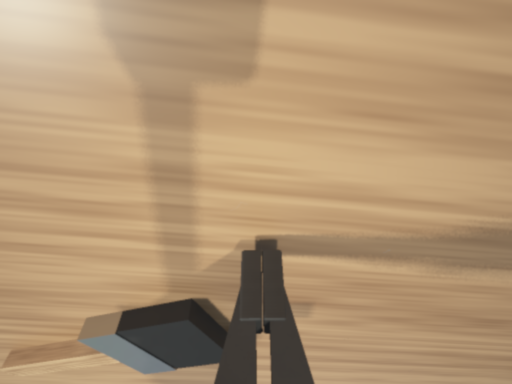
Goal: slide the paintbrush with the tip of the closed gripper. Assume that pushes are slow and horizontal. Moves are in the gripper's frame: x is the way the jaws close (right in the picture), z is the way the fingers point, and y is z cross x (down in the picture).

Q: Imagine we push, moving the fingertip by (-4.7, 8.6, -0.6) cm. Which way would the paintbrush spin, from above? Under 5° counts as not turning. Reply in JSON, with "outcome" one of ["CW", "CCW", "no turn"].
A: {"outcome": "CW"}
